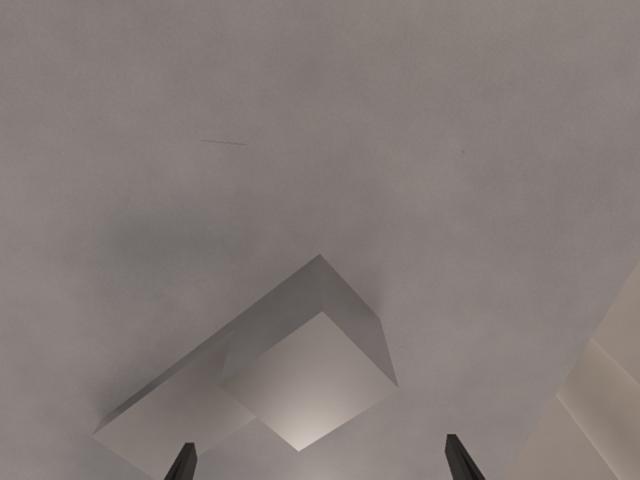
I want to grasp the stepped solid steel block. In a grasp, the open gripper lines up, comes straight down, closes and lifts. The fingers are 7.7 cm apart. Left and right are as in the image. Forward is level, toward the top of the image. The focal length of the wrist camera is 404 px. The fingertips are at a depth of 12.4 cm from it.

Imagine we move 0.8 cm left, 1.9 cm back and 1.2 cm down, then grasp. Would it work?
No

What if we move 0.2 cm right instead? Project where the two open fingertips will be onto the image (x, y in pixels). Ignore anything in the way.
[201, 451] and [451, 443]
